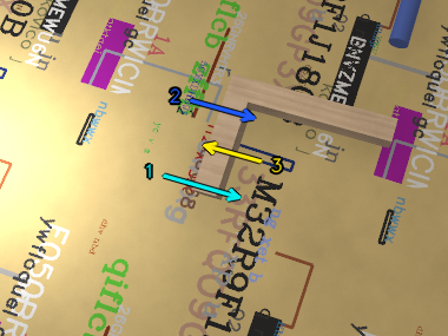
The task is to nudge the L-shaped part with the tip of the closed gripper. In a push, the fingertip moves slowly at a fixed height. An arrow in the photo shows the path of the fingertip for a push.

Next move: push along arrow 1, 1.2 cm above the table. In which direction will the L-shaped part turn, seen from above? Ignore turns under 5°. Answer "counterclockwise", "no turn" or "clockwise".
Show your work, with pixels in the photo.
The push goes from [164, 175] to [238, 197].
In the photo, it goes mostly right.
The center of mass is at [279, 124].
The push's line passes below the center of mass.
Pushing right, below the center of mass, turns it counterclockwise.
Answer: counterclockwise
